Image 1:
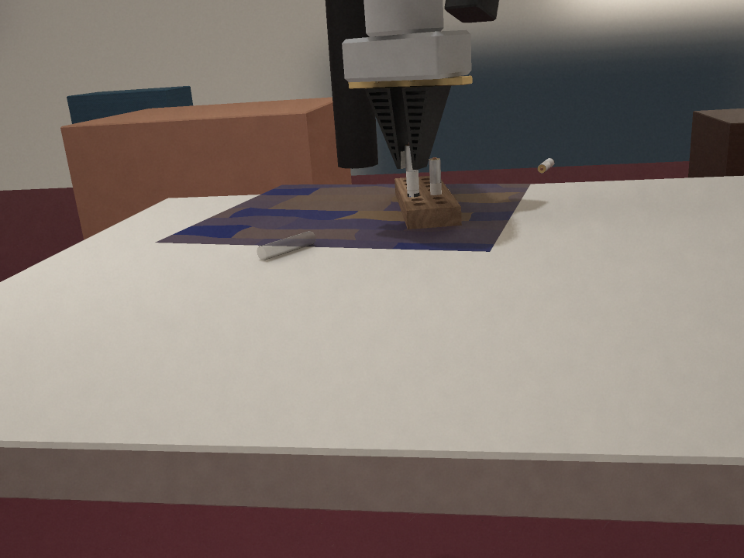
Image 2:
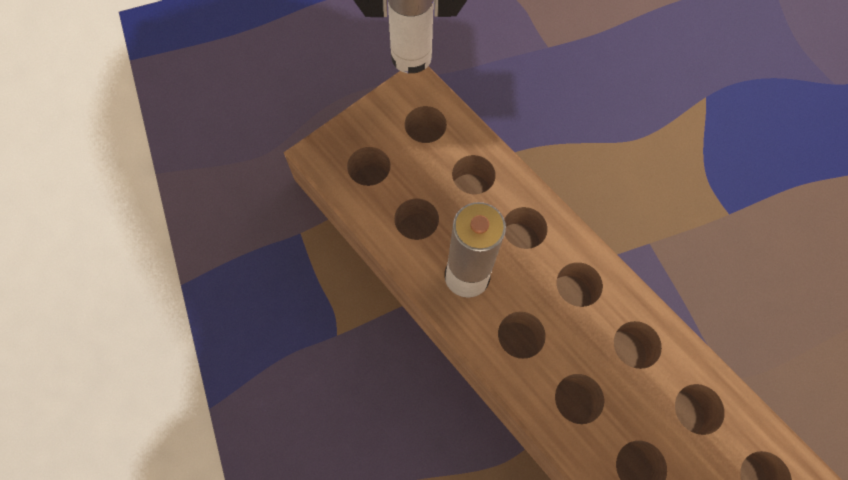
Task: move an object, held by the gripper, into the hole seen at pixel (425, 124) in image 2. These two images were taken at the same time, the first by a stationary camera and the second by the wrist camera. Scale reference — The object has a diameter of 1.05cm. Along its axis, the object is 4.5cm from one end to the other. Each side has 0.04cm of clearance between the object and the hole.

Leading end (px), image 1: [413, 196]
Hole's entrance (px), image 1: [419, 204]
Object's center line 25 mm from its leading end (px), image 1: [411, 167]
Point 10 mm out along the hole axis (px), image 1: [419, 193]
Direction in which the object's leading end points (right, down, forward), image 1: [0.07, 0.94, 0.32]
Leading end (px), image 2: [411, 57]
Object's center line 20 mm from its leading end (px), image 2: [410, 4]
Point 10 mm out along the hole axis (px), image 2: [426, 104]
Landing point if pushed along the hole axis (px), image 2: [411, 80]
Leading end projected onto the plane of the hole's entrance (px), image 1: [414, 207]
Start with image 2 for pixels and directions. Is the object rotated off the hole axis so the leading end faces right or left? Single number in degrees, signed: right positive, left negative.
0.0
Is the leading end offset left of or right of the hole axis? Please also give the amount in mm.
Left, 3.8 mm
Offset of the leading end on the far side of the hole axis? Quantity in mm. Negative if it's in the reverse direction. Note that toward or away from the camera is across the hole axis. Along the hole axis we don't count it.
13.8
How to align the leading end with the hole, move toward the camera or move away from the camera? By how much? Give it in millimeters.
Toward, 13.8 mm
